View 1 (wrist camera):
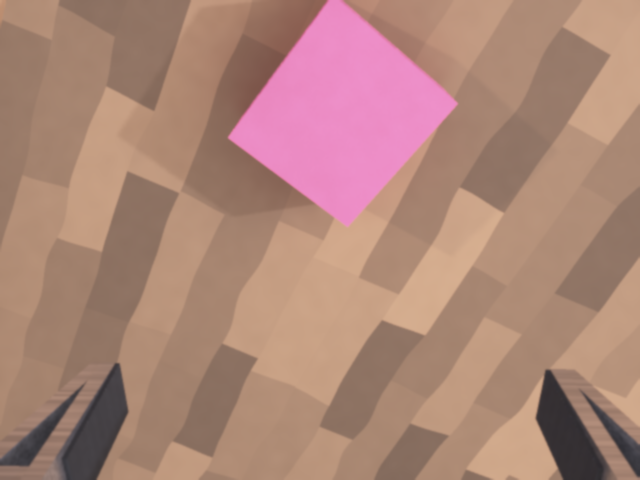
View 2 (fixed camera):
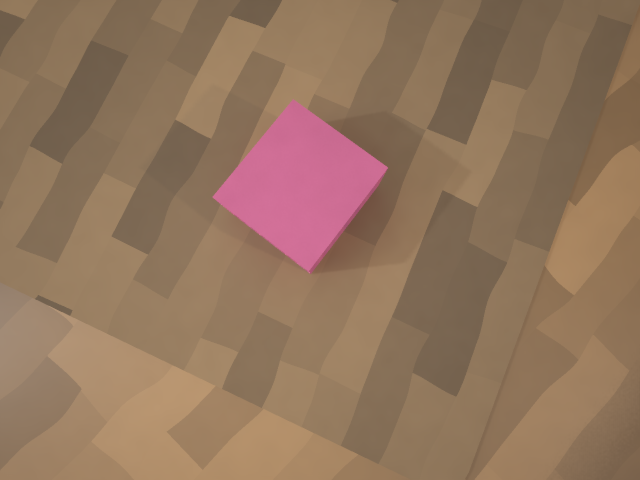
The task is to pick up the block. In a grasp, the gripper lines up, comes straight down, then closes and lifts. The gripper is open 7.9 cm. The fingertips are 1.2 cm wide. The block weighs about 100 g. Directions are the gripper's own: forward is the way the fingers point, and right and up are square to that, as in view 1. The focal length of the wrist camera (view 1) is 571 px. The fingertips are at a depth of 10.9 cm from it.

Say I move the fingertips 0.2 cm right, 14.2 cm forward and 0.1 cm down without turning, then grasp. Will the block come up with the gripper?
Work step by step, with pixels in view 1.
Open fingertips: [242, 167] and [431, 169]
Their height above the table: 1.3 cm
Way in: clear.
The fingers overlap it by 1.8 cm from their tips.
They meet a corner or a slope.
That's too steep for friction to hold.
Answer: No.
